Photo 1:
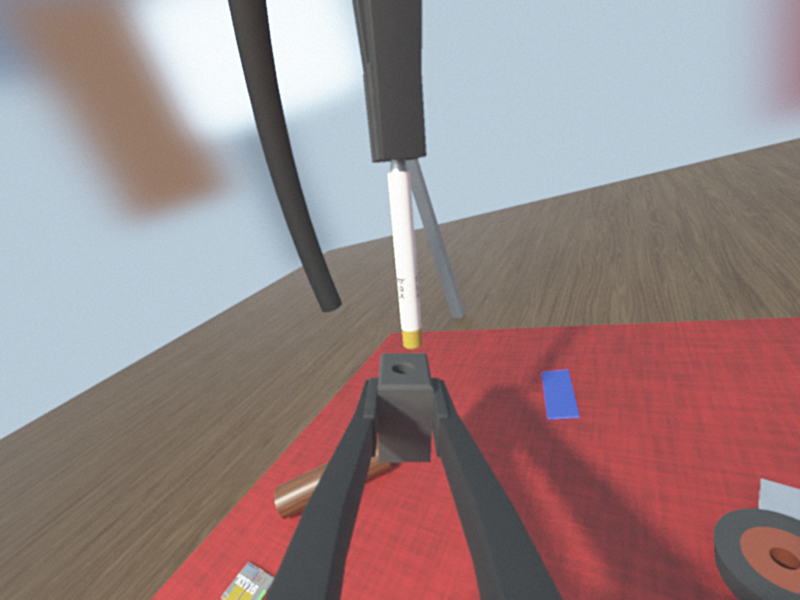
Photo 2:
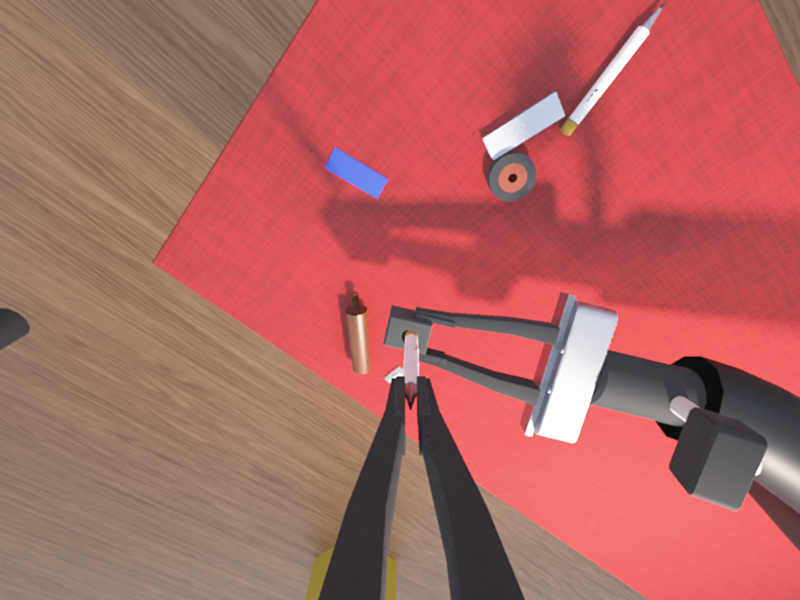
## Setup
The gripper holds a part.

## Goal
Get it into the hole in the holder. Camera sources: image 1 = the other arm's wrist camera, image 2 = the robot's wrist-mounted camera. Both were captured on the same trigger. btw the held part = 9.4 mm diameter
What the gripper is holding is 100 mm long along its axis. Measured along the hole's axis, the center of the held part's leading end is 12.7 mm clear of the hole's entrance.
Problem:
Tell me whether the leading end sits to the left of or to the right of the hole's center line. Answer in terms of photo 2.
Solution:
right

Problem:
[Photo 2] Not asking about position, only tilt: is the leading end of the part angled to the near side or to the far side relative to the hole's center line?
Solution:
near side

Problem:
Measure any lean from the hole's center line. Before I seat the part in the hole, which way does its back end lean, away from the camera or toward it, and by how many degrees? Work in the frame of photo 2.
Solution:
Away from the camera, by 5 degrees.

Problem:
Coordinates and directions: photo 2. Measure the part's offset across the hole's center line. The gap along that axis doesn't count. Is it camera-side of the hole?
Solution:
Yes.

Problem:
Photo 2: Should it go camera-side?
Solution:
No.

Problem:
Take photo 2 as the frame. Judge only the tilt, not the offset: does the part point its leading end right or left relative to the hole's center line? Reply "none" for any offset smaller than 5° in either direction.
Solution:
none

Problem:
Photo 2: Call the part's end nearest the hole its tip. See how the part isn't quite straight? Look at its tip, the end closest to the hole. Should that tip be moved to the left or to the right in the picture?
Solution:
Left
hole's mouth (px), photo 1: (402, 368)
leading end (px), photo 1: (413, 346)
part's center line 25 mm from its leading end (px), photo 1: (409, 297)
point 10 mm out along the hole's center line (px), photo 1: (402, 350)
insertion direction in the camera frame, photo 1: [0.00, 0.95, 0.30]
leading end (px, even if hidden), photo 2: (411, 335)
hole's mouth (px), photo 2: (408, 336)
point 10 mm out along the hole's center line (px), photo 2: (408, 340)
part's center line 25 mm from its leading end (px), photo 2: (411, 348)
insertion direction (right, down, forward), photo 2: [0.01, -0.16, 0.99]
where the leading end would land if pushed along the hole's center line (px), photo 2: (411, 330)
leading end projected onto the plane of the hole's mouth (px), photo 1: (412, 369)

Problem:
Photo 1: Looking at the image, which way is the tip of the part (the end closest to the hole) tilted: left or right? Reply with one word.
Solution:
right

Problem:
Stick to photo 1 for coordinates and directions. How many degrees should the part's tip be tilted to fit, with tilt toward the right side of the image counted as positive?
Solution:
-5°
